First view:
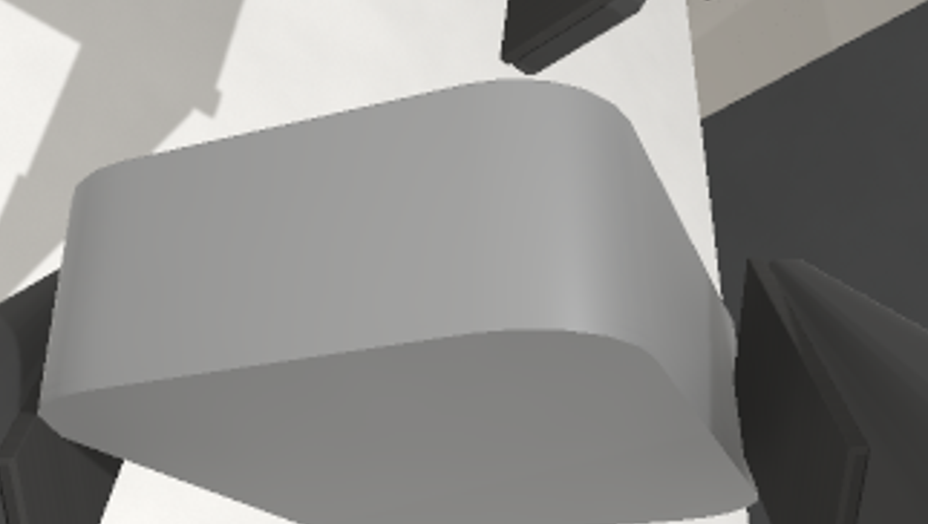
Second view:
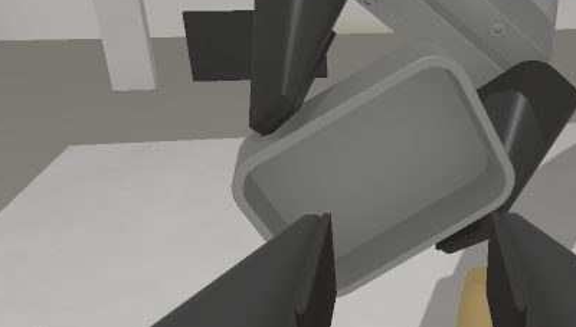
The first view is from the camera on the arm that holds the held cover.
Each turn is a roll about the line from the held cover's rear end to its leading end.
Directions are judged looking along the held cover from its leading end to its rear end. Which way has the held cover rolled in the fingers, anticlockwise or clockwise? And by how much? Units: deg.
22 deg clockwise
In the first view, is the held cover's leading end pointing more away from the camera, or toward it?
away
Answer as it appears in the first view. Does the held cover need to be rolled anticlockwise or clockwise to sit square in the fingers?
clockwise
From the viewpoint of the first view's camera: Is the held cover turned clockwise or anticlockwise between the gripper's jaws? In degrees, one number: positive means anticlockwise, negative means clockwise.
22
